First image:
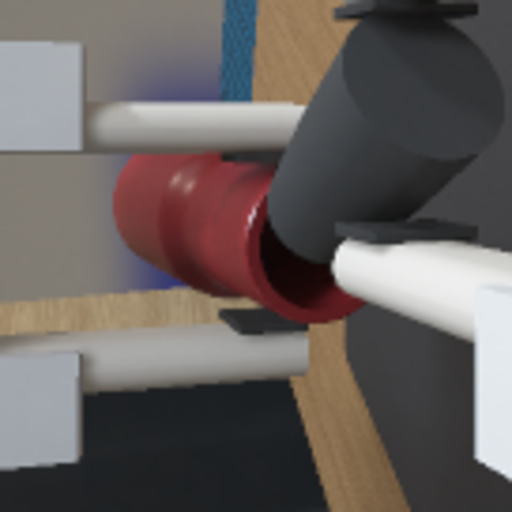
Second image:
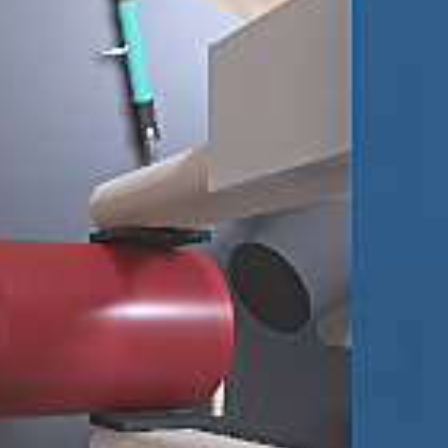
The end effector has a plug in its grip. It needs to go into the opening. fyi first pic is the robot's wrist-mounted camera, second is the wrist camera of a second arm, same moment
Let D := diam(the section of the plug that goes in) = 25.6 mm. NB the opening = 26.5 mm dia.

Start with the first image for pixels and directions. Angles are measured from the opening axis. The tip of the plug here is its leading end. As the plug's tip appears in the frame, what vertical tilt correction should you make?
Tip tilted up

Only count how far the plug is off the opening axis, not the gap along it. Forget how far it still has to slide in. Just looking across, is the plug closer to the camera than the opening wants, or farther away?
closer

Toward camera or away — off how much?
8.3 mm toward the camera.

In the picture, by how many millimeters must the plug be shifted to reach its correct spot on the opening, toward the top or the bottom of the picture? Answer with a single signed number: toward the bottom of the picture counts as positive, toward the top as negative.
+6.2 mm

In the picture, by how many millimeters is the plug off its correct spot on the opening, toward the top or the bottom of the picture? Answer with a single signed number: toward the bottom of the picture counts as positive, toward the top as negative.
-6.2 mm
